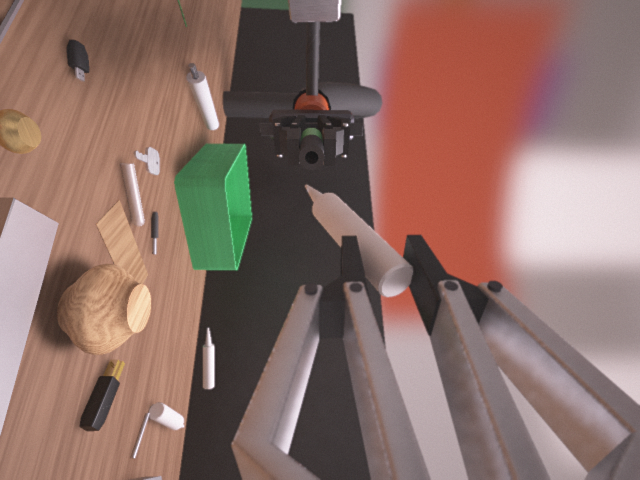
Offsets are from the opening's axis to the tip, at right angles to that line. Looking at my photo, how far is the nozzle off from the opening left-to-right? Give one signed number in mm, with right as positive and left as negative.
-3.4 mm
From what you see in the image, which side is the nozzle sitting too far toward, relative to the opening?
The left
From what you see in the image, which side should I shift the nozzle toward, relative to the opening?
The right
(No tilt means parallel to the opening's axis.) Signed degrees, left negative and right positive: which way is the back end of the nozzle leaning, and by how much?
+23°
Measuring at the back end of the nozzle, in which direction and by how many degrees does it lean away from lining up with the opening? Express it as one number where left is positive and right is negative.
-23°
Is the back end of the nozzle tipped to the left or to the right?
right
